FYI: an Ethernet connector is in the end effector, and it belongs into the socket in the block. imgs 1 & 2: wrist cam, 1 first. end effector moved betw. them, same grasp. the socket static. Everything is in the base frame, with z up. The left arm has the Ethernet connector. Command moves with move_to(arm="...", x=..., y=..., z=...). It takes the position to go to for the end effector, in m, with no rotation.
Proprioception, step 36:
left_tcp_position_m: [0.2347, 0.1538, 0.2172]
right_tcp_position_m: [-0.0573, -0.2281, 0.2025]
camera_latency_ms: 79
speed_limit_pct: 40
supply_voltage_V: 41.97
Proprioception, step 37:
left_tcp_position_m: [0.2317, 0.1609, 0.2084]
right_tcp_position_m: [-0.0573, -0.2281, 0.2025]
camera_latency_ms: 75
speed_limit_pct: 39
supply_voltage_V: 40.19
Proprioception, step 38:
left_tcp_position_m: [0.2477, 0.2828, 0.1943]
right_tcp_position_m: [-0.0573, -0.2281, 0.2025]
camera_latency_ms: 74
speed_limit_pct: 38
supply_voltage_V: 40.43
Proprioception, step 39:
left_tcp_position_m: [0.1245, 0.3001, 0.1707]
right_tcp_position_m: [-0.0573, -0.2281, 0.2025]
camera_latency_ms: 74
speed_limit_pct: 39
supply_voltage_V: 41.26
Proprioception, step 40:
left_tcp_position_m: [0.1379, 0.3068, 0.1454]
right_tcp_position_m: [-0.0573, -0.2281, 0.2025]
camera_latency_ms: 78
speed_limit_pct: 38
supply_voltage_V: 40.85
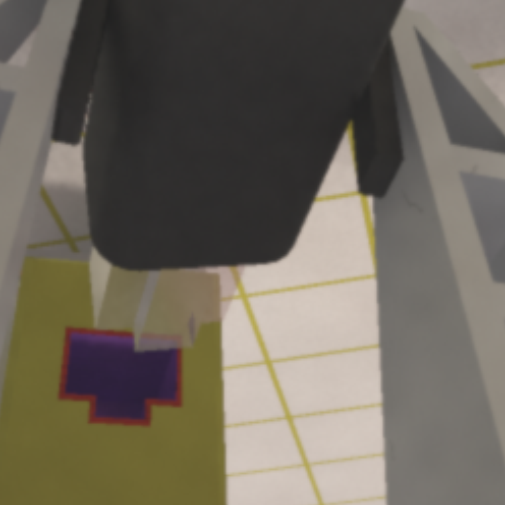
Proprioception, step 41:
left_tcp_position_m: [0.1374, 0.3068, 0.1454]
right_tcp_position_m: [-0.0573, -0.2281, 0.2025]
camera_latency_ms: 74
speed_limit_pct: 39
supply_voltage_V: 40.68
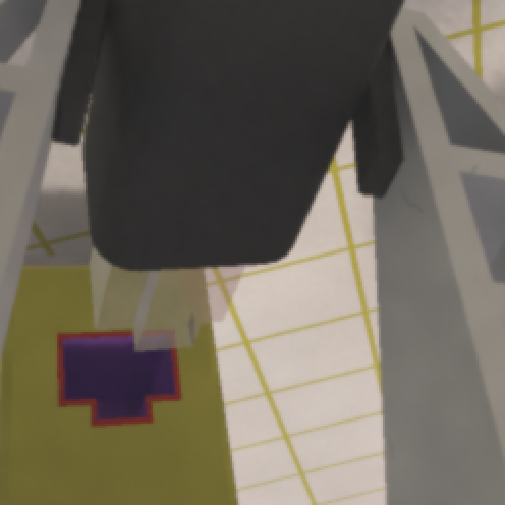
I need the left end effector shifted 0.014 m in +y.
move_to(arm="left", x=0.1374, y=0.3208, z=0.1454)
